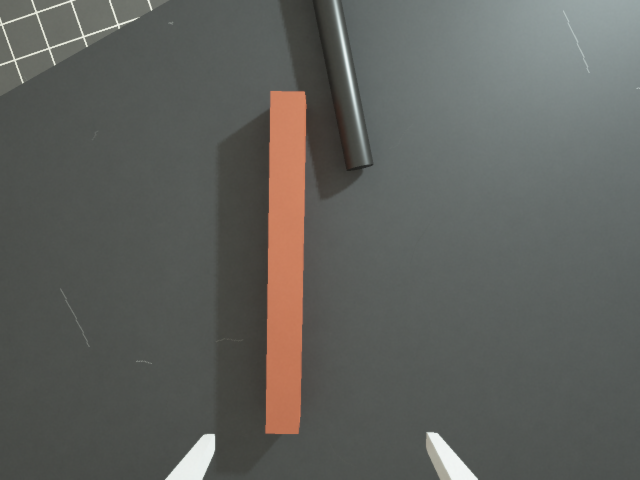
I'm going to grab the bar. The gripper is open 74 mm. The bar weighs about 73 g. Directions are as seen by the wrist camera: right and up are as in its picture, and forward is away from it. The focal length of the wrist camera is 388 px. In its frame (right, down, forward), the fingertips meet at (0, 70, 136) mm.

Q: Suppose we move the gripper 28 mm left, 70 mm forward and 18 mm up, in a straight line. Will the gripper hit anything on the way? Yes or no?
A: No

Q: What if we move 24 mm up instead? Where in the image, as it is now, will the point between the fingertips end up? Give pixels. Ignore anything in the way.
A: (320, 372)

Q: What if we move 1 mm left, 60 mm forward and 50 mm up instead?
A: (317, 279)

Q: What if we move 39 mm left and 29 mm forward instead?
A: (228, 405)

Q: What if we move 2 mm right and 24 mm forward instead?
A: (324, 410)
